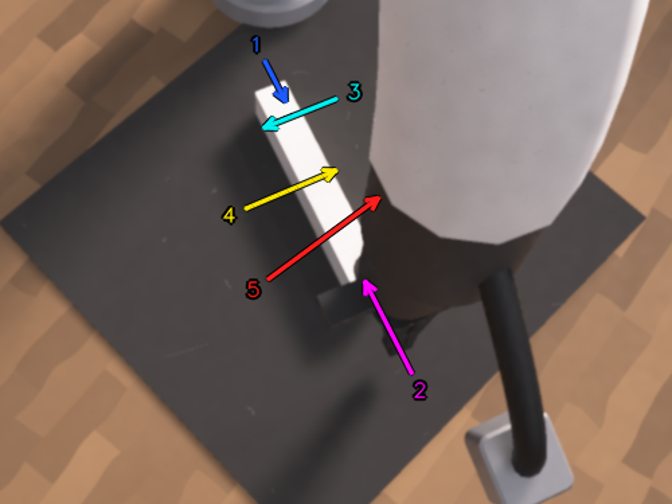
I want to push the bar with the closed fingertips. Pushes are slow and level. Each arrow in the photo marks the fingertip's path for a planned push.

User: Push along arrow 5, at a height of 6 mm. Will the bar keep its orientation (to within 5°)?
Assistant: No.

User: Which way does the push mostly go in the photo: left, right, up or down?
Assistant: right
